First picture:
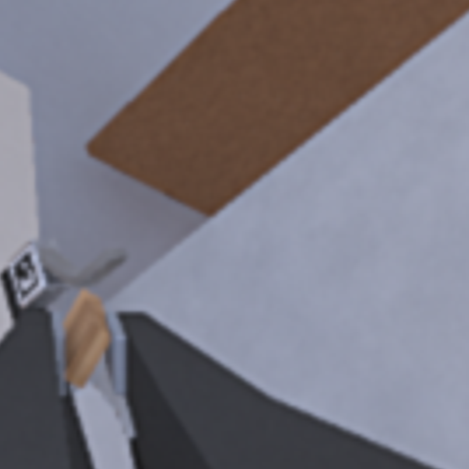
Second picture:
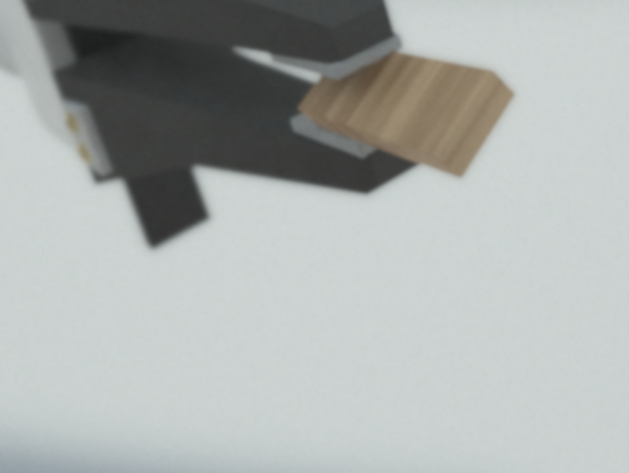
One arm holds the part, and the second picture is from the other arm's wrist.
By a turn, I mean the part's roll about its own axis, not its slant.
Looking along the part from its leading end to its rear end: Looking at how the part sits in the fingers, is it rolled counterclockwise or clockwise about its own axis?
Counterclockwise
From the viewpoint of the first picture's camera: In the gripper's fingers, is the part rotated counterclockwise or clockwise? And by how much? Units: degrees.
Clockwise, 30°
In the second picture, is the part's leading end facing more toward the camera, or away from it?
Toward
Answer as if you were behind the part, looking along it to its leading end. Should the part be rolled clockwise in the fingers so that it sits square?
No
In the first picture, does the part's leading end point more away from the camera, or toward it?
Away
